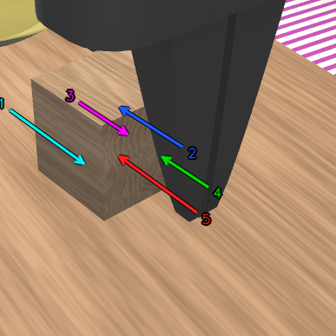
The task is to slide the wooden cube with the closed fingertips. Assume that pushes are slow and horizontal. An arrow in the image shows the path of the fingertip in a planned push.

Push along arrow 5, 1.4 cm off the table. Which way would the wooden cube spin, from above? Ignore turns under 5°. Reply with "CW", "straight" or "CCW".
straight
